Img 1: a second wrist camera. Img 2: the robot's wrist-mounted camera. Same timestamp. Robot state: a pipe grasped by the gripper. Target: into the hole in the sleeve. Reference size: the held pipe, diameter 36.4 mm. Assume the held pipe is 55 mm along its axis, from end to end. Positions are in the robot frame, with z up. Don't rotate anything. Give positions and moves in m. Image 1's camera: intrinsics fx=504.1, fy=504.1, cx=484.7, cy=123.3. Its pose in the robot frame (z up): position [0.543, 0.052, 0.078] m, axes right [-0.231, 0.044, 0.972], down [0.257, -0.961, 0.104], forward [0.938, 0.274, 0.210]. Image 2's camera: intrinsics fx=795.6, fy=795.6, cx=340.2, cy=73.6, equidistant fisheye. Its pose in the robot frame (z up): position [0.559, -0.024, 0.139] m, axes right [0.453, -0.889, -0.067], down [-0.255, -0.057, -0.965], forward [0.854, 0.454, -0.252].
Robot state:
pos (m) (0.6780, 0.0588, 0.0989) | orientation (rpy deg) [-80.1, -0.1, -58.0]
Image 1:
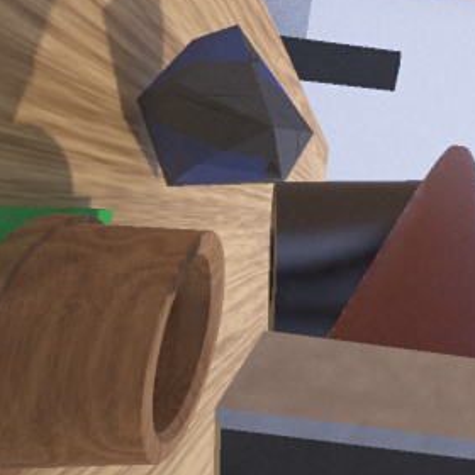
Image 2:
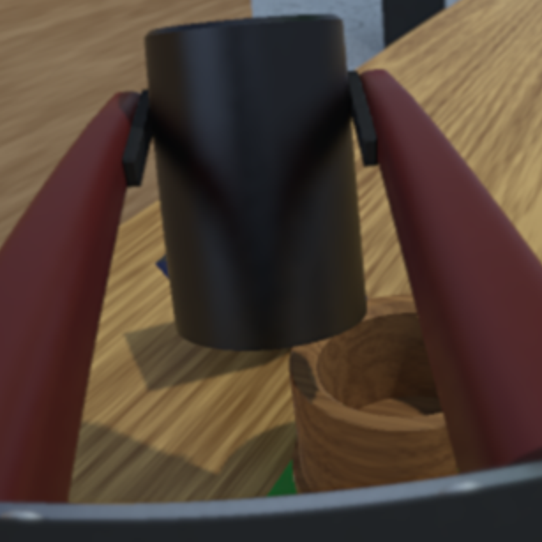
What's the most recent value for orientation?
[-80.1, -0.1, -58.0]
